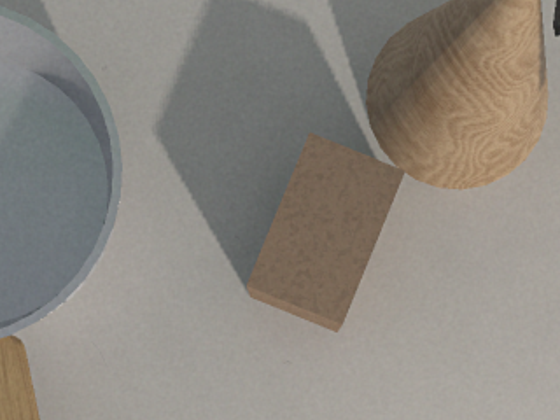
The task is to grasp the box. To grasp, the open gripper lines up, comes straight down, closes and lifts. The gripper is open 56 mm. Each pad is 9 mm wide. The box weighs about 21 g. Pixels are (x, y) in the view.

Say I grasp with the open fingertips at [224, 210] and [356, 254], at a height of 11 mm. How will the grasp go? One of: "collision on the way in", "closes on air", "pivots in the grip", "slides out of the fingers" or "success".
collision on the way in
